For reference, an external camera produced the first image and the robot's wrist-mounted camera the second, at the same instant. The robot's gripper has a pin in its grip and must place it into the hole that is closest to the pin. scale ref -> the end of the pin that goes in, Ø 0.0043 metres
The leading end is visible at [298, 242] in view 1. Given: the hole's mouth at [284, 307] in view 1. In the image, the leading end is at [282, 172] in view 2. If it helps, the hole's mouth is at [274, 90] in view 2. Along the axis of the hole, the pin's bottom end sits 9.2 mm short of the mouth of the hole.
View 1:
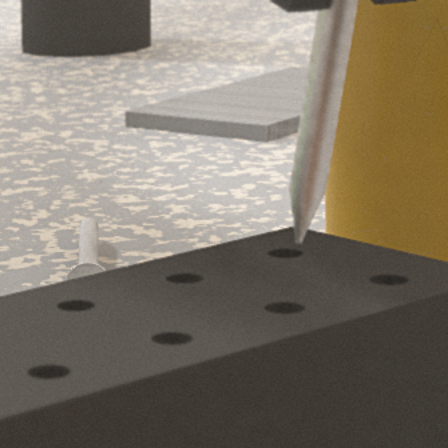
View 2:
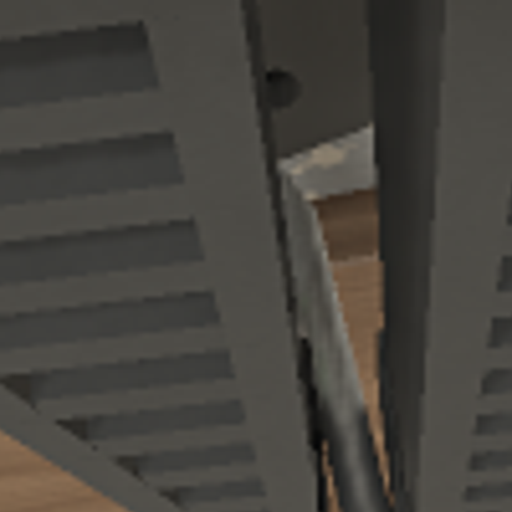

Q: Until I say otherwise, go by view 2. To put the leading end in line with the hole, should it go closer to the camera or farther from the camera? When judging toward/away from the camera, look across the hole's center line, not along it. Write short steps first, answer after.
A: View 2: leading end at [282, 172], hole at [274, 90]
View 1: leading end at [298, 242], hole at [284, 307]
Let g be the gap along the axis, d the offset away from view 2's camera, and s the offset to the right in view 2
s ≈ -0.1 mm
In view 2 it looks 8.0 mm out along the axis: 0.63 g + 0.78 d = 8.0
In view 1 it looks 8.0 mm out along the axis: 0.96 g - 0.26 d + 0.13 s = 8.0
Solving: g = 9.1 mm, d = 2.9 mm
Final answer: Closer
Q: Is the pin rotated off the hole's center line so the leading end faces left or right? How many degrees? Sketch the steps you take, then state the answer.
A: Leading end at [282, 172]
30 mm back along its center line: [340, 406]
If it were straight, that would be at [308, 399]
The difference has a component of 31.4 px right
At about 11.53 px/mm, that's 31.4 / 11.53 = 2.7 mm
Its rear end leans asin(2.7 / 30) = 5° that way, so its leading end points left
Final answer: 5° left
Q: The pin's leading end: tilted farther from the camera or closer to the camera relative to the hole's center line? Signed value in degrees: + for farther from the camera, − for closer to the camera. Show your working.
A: If it were straight, the pin would be seen about 41° from end-on
It's seen about 44° from end-on
Its rear end leans 44 - 41 = 3° farther from the camera, so its leading end points closer to the camera
Final answer: -3
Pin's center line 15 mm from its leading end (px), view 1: [318, 120]
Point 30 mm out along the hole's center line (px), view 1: [297, 66]
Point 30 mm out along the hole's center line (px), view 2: [298, 301]
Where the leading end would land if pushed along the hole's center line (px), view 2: [276, 112]
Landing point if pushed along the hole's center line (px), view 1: [294, 314]
